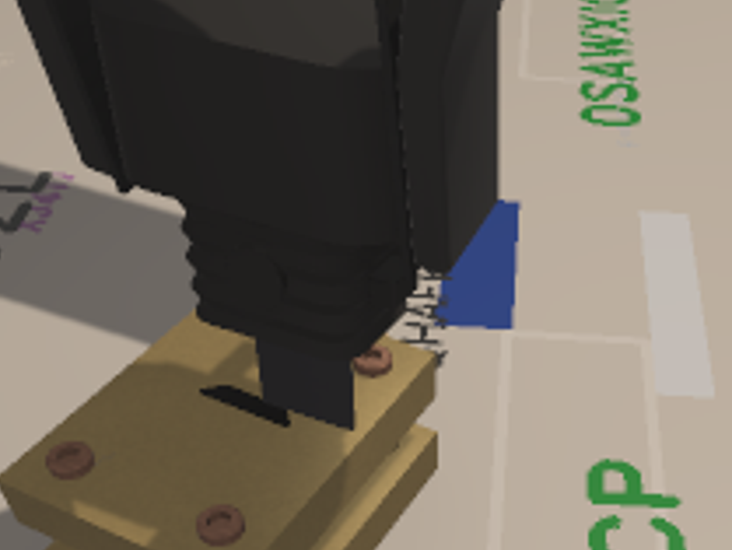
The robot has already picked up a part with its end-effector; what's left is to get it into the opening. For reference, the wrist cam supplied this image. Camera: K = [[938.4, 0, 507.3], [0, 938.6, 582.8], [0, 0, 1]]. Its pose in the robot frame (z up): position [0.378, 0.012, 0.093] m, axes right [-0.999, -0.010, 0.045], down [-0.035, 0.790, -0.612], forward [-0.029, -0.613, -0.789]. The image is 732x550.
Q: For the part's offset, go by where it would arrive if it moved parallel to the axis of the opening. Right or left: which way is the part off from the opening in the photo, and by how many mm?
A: Right, 7 mm
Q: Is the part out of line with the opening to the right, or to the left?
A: right
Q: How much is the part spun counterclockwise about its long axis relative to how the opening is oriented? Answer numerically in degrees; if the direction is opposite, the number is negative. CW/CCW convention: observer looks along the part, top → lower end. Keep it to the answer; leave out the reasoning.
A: 3
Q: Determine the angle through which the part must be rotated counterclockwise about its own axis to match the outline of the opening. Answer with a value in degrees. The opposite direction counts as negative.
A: -3
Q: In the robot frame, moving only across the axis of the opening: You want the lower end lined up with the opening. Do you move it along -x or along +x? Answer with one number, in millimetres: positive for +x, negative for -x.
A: 8
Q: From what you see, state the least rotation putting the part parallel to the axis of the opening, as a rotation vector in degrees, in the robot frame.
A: [-6, 2, 0]
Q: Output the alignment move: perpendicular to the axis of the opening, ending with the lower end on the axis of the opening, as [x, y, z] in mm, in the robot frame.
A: [8.0, -3.4, 0.0]
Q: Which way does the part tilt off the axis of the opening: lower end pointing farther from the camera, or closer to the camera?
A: closer
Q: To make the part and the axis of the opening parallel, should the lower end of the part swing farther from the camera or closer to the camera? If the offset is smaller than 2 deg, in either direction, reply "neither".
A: farther
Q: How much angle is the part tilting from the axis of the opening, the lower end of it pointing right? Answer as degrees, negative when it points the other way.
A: -4
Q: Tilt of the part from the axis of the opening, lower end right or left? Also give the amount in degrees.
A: left, 4 deg
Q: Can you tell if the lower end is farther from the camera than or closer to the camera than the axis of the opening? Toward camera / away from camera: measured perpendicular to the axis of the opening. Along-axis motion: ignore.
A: closer
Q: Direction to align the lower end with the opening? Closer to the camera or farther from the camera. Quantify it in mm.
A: farther, 5 mm
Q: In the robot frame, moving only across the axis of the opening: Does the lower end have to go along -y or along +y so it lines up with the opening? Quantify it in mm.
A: -y, 3 mm
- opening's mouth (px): (248, 402)
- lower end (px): (313, 412)
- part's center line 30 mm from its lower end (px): (289, 130)
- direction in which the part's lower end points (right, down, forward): [-0.08, 0.70, 0.71]
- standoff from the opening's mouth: 2 mm
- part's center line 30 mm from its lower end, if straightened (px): (271, 146)
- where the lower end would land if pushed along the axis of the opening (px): (315, 426)
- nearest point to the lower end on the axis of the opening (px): (245, 389)
